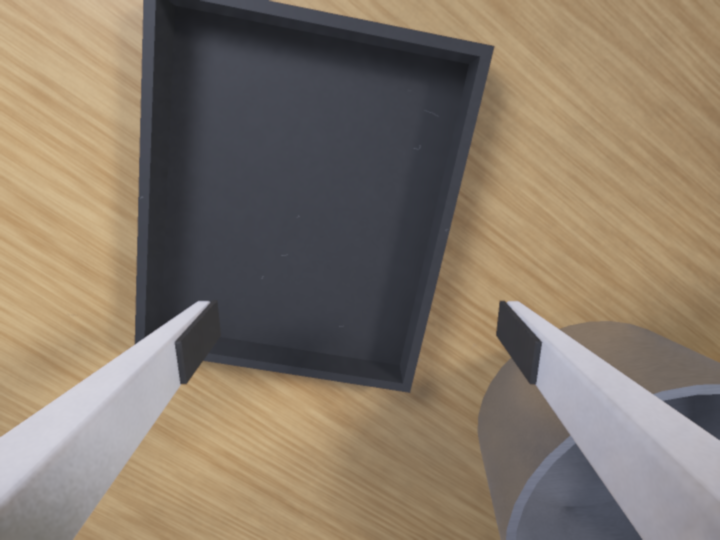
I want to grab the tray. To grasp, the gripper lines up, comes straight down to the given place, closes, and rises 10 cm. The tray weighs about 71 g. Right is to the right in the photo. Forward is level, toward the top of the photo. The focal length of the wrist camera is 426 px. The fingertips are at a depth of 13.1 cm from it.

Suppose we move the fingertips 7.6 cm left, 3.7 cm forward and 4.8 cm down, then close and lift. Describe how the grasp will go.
It's held firmly, and lifts cleanly.
